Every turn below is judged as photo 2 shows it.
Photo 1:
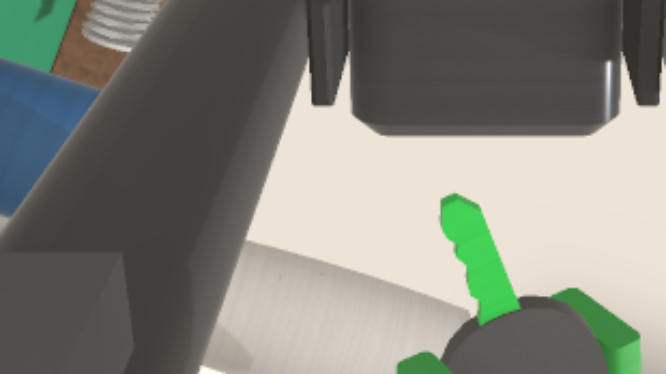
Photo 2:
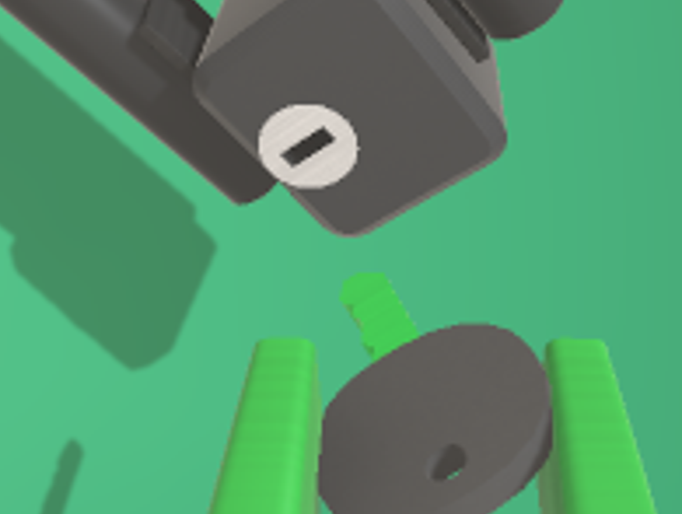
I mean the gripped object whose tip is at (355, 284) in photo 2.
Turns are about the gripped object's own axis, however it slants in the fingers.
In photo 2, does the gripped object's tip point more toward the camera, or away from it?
Away
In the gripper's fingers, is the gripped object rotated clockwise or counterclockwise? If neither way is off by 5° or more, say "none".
Counterclockwise
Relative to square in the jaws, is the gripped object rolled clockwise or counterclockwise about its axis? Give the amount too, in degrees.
26° counterclockwise
